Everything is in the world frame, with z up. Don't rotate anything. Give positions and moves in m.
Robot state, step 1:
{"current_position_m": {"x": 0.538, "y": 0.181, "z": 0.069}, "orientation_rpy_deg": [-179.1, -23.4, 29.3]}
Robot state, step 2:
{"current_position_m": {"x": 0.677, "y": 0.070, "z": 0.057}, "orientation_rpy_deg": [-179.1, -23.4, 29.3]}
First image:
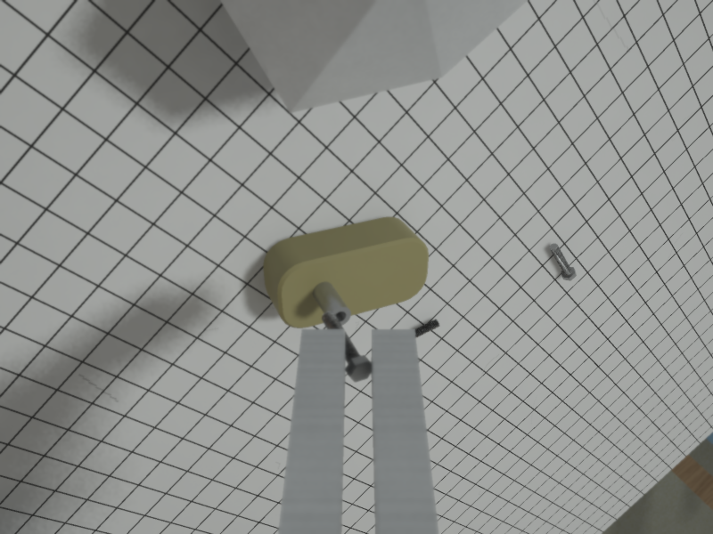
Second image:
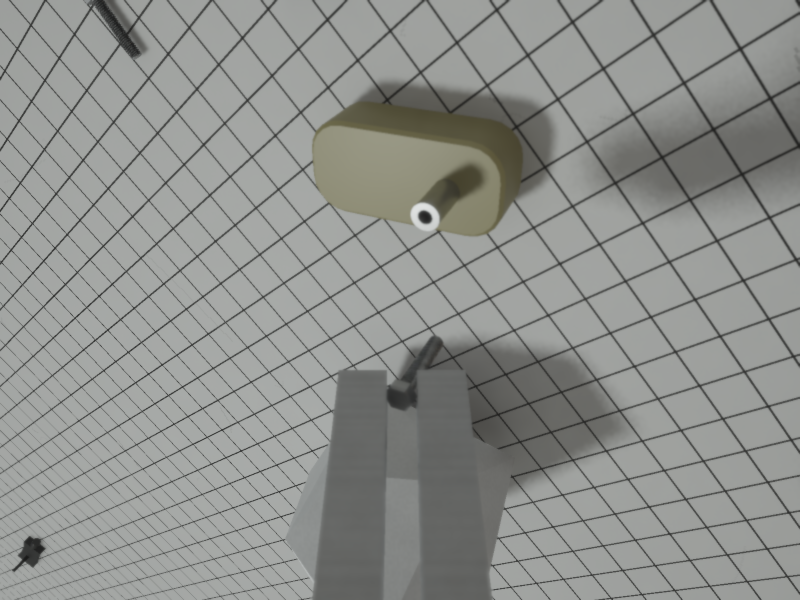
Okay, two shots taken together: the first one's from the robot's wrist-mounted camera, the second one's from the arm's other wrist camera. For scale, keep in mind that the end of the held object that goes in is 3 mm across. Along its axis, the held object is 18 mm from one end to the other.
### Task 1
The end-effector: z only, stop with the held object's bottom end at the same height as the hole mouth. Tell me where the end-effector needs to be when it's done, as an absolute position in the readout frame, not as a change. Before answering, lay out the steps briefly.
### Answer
Now at {"x": 0.677, "y": 0.070, "z": 0.057}
Move by {"x": 0.000, "y": 0.000, "z": -0.017}
x: 0.677 + 0.000 = 0.677
y: 0.070 + 0.000 = 0.070
z: 0.057 - 0.017 = 0.040
Final answer: {"x": 0.677, "y": 0.070, "z": 0.040}
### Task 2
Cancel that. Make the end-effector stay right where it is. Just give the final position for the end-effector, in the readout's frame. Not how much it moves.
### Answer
{"x": 0.677, "y": 0.070, "z": 0.057}
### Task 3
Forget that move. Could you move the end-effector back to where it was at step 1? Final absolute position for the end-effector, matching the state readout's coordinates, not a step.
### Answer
{"x": 0.538, "y": 0.181, "z": 0.069}
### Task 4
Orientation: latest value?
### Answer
[-179.1, -23.4, 29.3]
